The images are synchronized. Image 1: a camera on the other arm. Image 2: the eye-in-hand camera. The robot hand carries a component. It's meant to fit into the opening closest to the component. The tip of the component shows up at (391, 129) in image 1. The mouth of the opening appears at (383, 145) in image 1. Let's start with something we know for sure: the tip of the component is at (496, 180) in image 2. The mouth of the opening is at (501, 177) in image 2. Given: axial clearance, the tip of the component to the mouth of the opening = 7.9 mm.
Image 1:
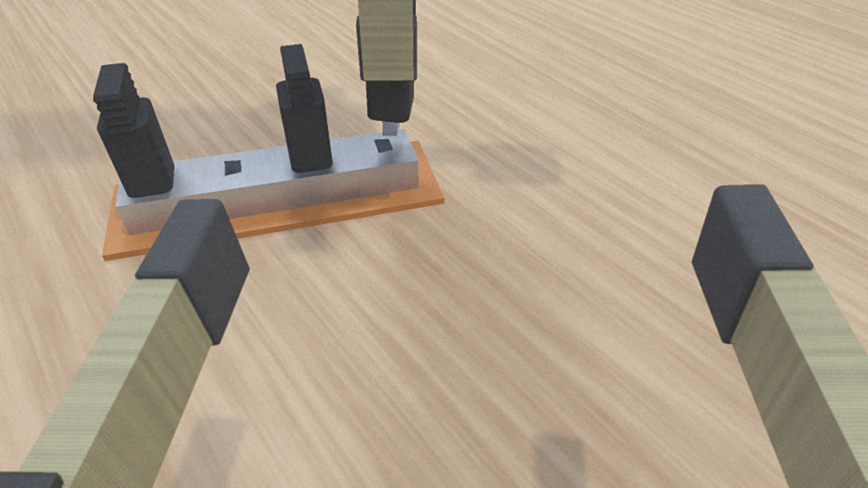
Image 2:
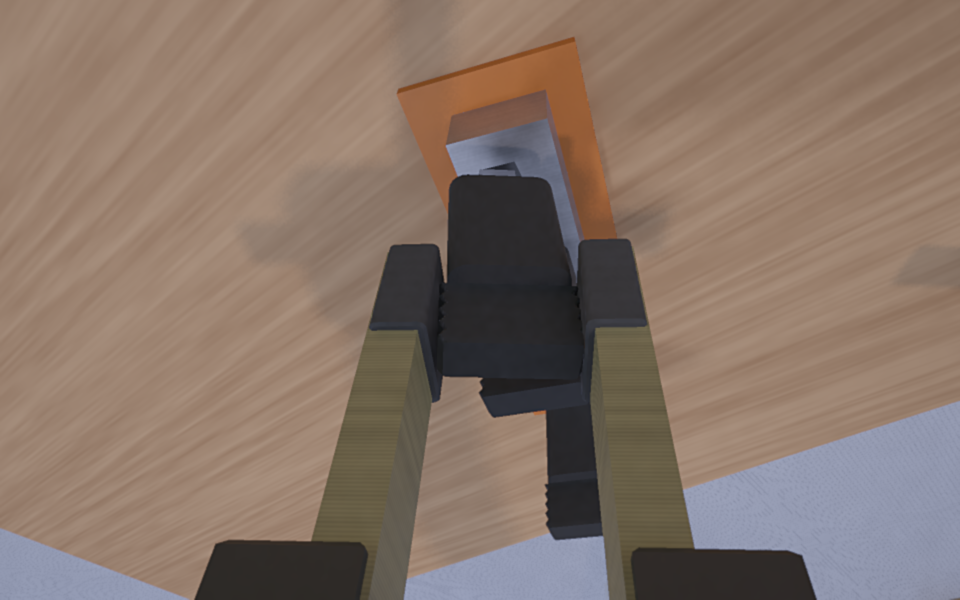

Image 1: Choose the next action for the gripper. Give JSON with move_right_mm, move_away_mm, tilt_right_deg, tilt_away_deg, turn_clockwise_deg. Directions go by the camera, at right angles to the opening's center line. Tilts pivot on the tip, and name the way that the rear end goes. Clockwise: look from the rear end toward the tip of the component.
{"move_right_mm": -4.0, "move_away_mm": -0.6, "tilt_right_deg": -1, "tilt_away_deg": 5, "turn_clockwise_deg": -21}
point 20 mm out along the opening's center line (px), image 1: (381, 107)
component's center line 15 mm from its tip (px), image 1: (391, 102)
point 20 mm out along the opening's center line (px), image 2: (498, 222)
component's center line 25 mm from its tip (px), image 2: (501, 240)
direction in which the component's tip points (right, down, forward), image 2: [-0.03, -0.66, 0.75]
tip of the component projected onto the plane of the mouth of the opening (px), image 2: (497, 164)
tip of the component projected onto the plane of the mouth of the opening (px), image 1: (392, 144)
